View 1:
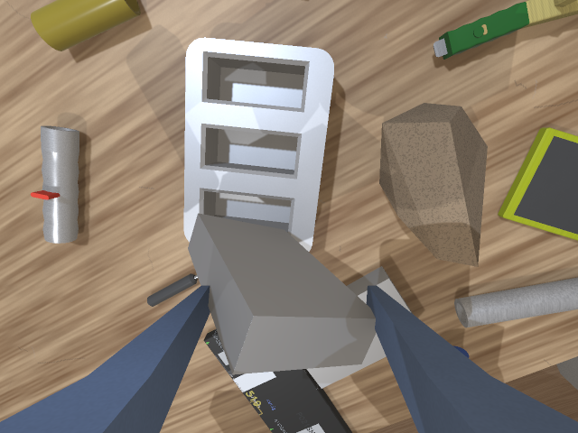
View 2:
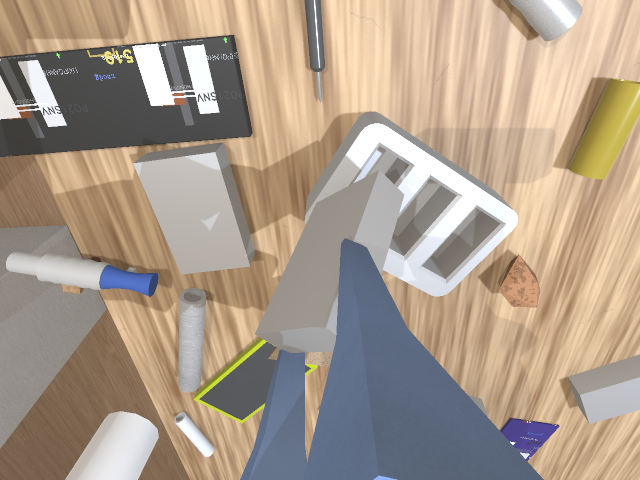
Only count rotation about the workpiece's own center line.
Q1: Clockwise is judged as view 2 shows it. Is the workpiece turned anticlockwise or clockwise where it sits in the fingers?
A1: clockwise

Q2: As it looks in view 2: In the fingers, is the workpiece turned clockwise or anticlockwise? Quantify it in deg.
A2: clockwise, 21.3 degrees

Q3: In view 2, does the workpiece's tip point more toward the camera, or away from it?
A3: away

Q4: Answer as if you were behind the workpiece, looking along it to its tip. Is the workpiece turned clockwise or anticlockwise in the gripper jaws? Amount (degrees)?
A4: clockwise, 21.3 degrees
